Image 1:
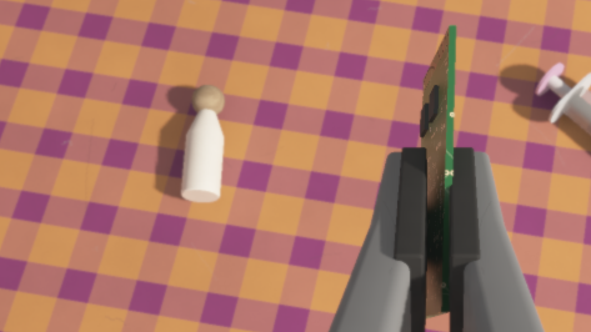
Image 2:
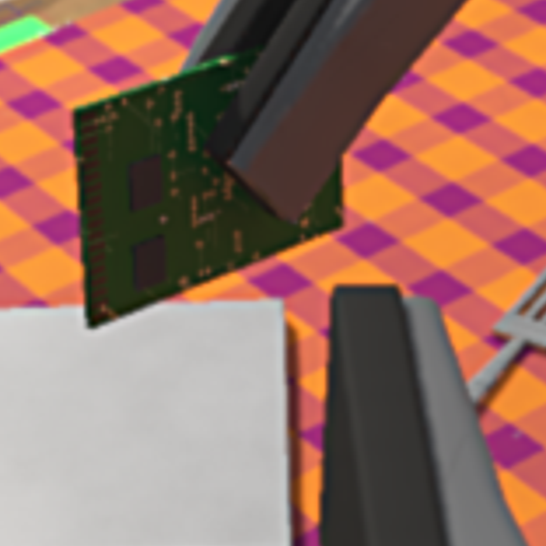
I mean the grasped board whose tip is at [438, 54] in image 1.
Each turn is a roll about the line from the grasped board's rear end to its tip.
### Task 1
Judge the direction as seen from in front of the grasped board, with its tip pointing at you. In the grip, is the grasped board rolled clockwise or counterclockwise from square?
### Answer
Counterclockwise

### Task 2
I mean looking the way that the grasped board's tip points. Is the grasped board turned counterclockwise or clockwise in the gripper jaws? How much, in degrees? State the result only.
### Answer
Clockwise, 10°
